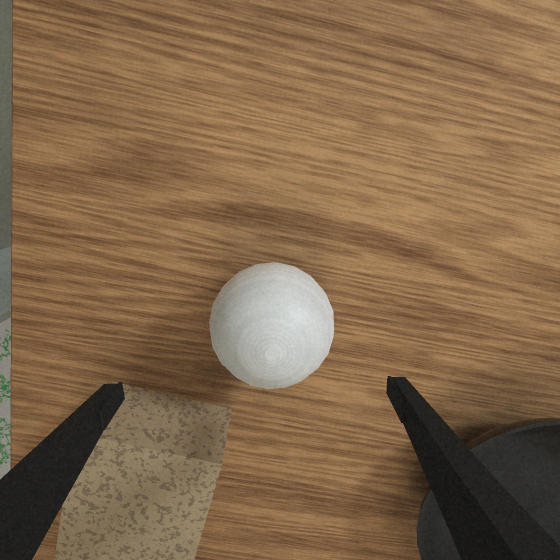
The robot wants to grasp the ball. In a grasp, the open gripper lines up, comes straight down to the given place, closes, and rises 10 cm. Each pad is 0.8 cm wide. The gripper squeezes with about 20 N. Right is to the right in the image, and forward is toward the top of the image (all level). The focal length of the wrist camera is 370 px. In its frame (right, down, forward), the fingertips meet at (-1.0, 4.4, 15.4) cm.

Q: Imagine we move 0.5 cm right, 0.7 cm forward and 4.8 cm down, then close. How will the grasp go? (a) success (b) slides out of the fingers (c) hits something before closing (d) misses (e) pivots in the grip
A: a

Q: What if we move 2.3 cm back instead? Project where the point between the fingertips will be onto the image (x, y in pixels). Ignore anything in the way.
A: (255, 432)

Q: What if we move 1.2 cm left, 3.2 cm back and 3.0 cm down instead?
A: (235, 407)
